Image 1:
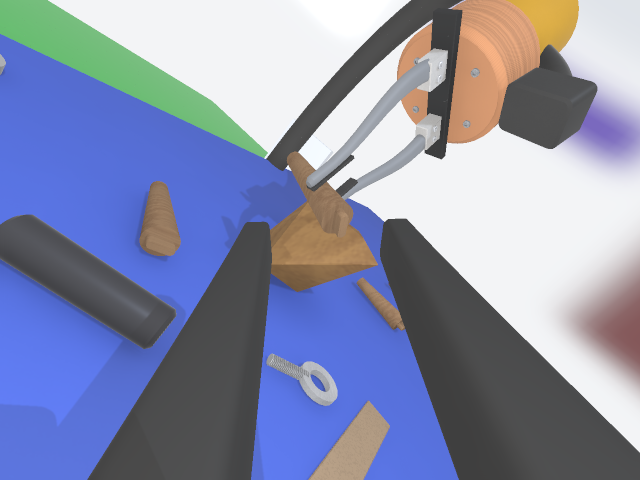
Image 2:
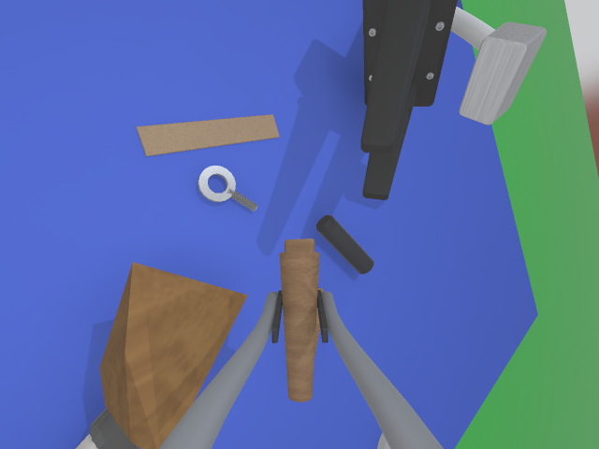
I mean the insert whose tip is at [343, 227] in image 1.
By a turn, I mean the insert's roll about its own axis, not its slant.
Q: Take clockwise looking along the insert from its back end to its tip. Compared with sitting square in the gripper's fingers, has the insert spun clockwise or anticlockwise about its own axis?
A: Anticlockwise
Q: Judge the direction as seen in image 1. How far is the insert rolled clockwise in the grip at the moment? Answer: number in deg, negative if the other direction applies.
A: 18
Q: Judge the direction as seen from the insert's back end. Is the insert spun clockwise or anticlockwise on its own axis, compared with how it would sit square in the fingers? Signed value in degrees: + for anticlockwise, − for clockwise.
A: 18
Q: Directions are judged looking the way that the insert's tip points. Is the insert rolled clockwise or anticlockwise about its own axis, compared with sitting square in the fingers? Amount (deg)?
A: Anticlockwise, 18°
